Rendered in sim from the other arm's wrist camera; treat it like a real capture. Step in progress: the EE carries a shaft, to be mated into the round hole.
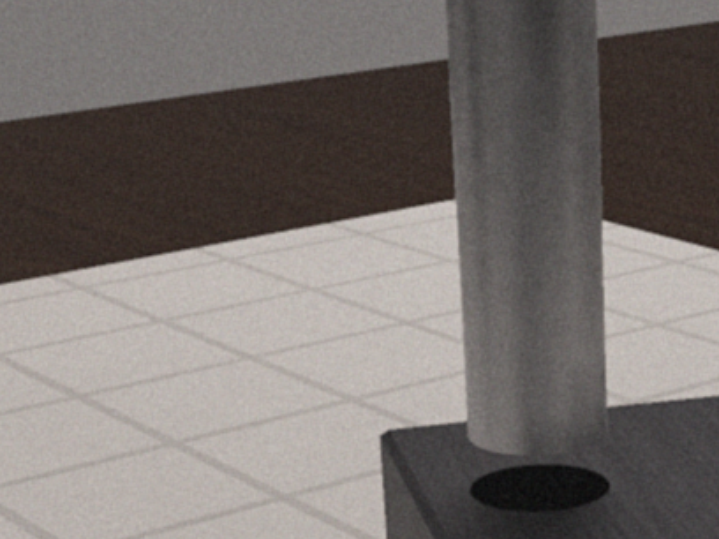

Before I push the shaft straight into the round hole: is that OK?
Yes. It's lined up and straight, so push it straight in.
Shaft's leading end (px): [538, 432]
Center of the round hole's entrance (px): [539, 487]
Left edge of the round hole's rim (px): [469, 489]
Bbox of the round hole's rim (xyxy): [469, 464, 609, 512]
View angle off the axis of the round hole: 70°
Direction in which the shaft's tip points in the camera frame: [0.02, 0.93, 0.37]
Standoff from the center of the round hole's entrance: 9.3 mm
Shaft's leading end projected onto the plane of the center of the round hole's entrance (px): [540, 487]
